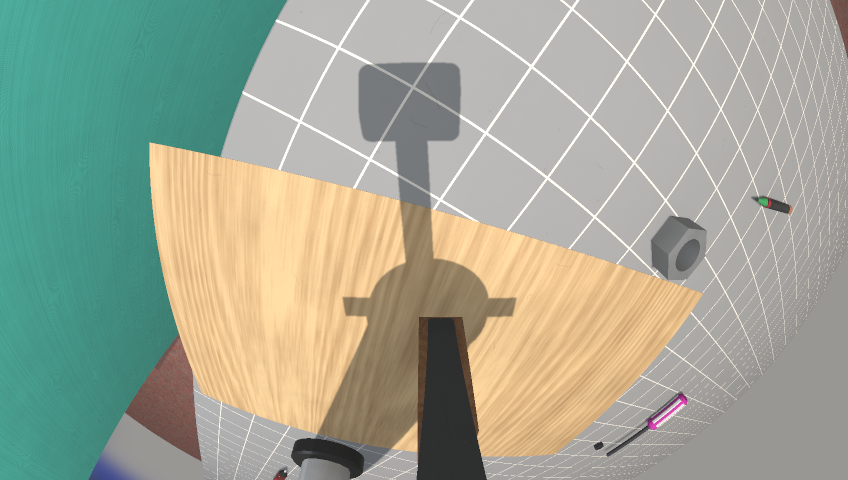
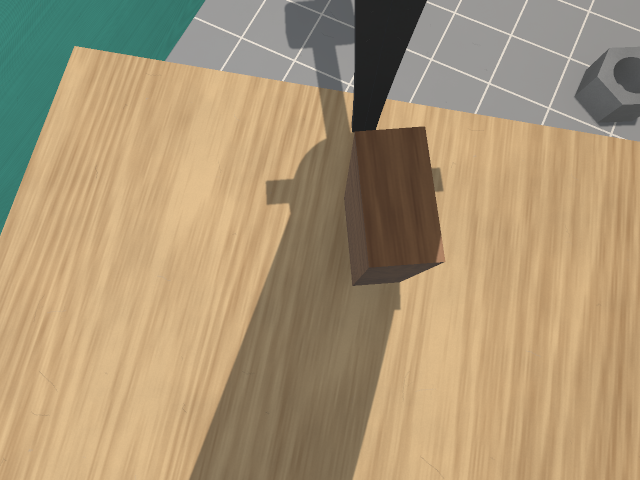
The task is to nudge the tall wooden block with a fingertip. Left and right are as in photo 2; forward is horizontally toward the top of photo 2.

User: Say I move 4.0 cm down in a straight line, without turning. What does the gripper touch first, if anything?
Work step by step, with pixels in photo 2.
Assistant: Path of the gripper's tip: [363, 129] to [356, 160]
Height above the table: 3.3 cm to -0.6 cm
After 3.4 cm, a finger hits the table at [358, 158].
Answer: The table
